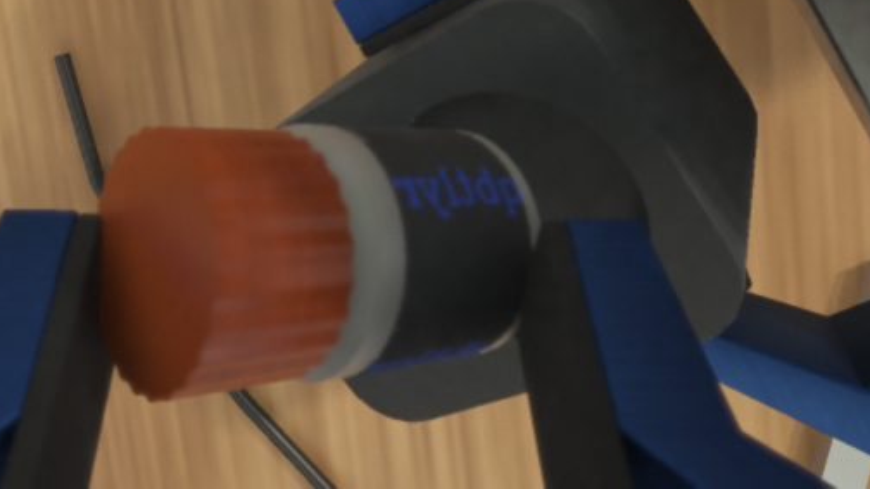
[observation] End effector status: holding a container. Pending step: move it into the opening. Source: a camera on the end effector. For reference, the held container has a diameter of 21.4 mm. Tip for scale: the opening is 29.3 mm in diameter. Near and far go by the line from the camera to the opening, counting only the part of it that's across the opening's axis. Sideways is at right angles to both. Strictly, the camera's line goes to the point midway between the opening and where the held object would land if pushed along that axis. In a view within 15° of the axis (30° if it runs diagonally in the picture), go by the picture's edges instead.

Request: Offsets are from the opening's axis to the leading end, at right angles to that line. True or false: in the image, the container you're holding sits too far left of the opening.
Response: True
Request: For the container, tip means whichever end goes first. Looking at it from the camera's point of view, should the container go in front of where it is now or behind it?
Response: behind
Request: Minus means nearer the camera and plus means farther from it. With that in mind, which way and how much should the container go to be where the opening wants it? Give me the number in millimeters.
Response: +1 mm
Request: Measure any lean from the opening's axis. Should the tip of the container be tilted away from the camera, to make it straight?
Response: No
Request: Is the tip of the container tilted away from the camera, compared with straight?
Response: Yes
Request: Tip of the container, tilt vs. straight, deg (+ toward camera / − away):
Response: -5°
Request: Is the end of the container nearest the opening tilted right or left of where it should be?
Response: right
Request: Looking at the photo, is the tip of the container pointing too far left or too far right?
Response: It's pointing too far right.
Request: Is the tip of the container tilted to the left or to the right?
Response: The tip is tilted to the right.
